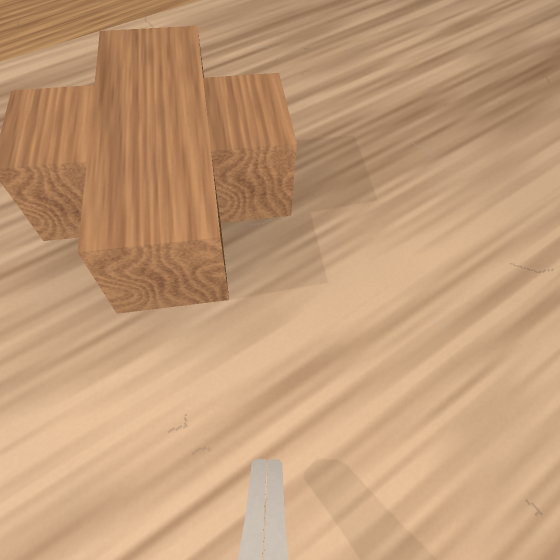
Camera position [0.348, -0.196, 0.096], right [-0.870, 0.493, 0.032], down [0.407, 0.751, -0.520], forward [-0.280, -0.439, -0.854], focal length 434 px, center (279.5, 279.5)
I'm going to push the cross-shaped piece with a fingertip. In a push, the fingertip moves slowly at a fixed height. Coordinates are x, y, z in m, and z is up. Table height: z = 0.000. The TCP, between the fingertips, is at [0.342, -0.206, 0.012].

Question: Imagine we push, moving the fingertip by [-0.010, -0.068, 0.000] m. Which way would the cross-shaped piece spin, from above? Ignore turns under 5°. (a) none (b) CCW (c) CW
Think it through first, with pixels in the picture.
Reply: The push goes from [266, 466] to [175, 196].
In the picture, it goes mostly up.
The center of mass is at [160, 157]. Projected to the push's height, it's at [161, 161].
The push's line passes through the center of mass.
Pushing up, through the center of mass, slides it with almost no turn.
Answer: a

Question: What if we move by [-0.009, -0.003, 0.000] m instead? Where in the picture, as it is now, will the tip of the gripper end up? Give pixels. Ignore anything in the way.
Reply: [300, 429]
